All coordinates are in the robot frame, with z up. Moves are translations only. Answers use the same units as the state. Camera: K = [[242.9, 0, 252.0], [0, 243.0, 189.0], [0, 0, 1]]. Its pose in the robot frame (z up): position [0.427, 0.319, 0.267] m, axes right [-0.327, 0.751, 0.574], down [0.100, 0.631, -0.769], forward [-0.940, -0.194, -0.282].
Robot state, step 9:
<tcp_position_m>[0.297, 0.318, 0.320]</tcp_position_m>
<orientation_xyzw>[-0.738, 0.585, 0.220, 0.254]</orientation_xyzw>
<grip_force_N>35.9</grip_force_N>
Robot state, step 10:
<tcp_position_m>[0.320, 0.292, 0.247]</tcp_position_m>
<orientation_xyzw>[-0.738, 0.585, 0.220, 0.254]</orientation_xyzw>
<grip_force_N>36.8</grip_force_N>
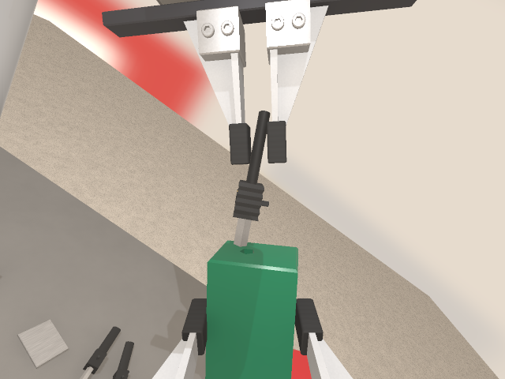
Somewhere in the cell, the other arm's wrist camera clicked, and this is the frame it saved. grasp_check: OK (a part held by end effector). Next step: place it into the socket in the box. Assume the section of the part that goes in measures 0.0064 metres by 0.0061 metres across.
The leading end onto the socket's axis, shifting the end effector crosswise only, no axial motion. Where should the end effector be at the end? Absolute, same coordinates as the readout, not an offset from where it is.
[0.324, 0.296, 0.250]
